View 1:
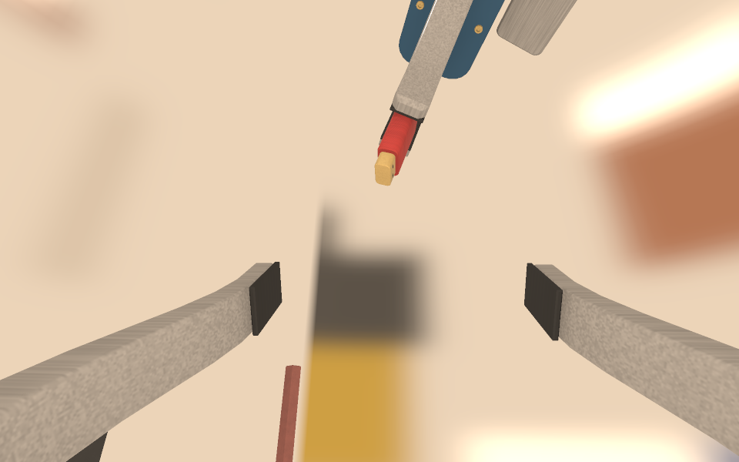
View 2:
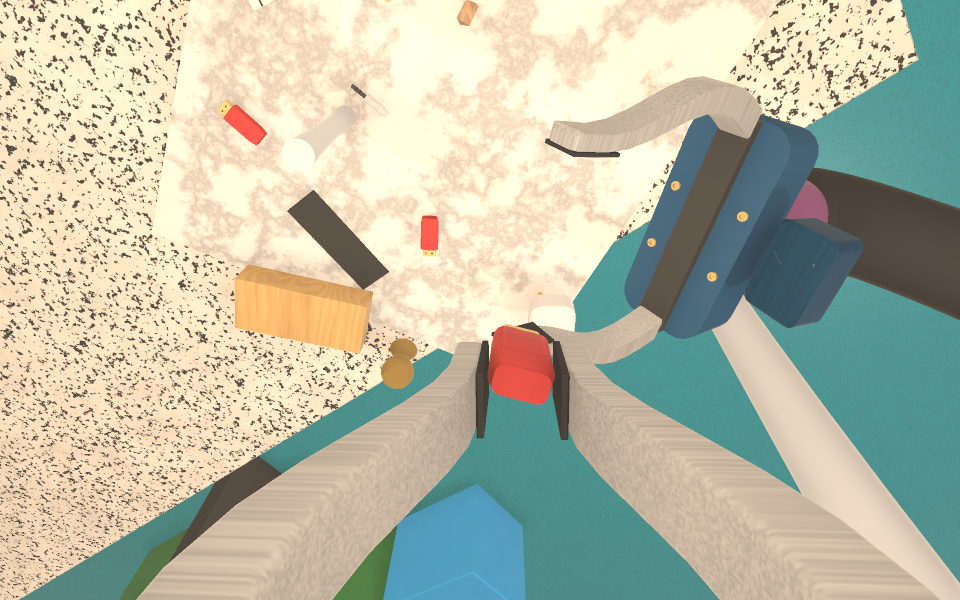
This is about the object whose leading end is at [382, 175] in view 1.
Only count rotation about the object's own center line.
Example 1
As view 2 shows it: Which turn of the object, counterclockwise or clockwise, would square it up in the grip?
Counterclockwise
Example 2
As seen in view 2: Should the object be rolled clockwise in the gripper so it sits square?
No
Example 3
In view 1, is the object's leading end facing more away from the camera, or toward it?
Toward
